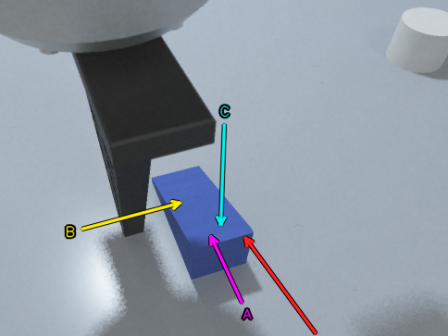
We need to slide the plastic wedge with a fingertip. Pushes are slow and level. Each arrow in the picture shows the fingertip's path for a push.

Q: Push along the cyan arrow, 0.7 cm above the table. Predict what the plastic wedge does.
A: It slides along with almost no turn.
